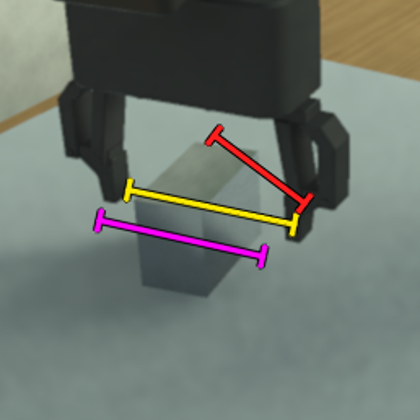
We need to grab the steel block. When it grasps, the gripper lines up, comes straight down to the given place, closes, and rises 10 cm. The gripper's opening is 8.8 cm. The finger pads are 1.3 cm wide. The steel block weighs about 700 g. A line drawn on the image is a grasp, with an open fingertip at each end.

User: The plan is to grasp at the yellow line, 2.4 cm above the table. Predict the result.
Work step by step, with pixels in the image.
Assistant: Open fingertips: (128, 190) and (294, 224)
Way in: clear.
The fingers overlap it by 2.0 cm from their tips.
Width at the pads: 3.3 cm
Once gripped, the pads press on it head-on.
Weight: about 700 g
Center of mass: (200, 217), 0.8 cm horizontally from the middle of where it's gripped
The pads can hold that.
Answer: It's held firmly, and lifts cleanly.
